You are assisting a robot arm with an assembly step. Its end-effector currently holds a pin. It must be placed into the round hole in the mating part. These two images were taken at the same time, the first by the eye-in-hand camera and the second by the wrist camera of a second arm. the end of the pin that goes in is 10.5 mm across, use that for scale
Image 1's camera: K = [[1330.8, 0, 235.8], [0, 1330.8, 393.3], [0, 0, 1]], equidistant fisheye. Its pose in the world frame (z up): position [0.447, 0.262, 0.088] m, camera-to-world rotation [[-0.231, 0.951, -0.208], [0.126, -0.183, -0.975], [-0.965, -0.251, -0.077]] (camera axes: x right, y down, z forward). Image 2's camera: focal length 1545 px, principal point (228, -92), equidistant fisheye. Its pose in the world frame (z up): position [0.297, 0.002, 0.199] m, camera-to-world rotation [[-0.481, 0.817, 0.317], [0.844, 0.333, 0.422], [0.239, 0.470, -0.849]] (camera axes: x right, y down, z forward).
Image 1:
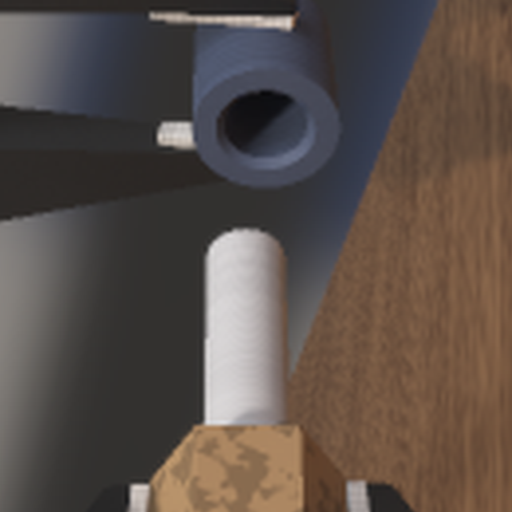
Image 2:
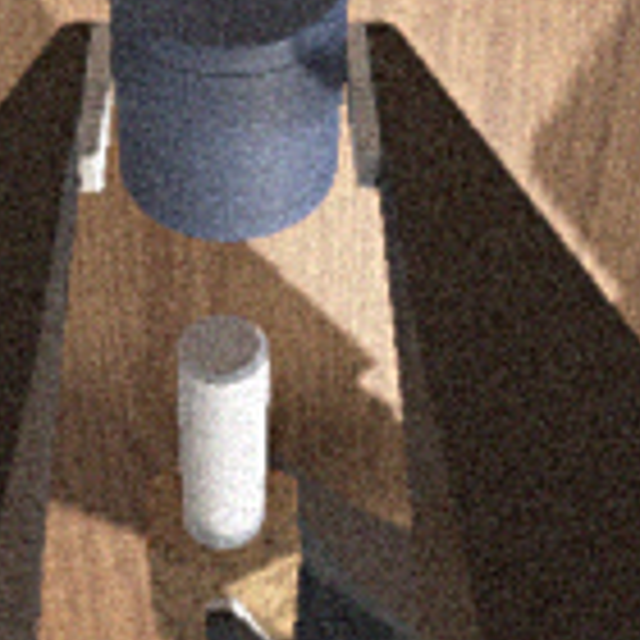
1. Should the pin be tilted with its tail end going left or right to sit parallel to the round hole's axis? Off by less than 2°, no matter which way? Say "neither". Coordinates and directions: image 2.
neither

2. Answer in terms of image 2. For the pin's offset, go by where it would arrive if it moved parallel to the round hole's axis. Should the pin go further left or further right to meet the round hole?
right

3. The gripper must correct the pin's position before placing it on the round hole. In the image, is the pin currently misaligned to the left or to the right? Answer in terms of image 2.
To the left
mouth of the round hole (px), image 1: (266, 130)
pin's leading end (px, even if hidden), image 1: (245, 254)
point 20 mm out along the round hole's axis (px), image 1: (268, 215)
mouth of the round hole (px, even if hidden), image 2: (228, 159)
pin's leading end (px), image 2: (222, 343)
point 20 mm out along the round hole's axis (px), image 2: (228, 282)
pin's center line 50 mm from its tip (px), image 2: (223, 555)
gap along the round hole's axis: 27 mm
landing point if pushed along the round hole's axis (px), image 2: (221, 182)
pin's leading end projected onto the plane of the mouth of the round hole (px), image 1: (244, 134)

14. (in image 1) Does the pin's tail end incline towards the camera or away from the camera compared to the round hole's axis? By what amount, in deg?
0°
